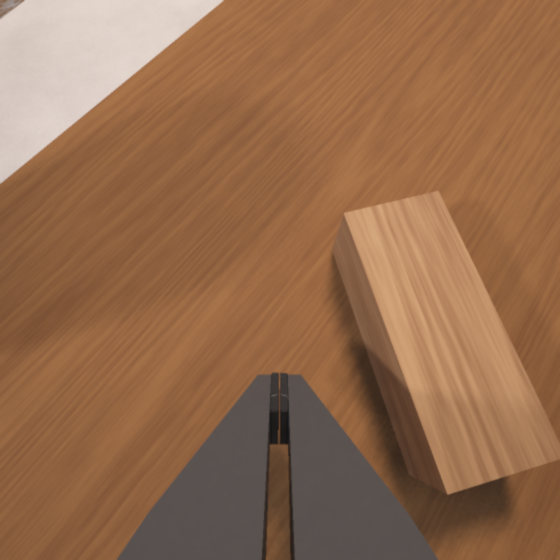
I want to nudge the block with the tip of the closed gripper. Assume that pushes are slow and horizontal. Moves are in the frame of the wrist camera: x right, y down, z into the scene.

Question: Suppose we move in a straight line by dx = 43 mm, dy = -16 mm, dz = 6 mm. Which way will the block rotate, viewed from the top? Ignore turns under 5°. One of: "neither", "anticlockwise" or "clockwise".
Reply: neither

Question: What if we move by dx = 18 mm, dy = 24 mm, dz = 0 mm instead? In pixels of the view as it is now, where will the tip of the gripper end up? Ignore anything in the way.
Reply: (340, 472)
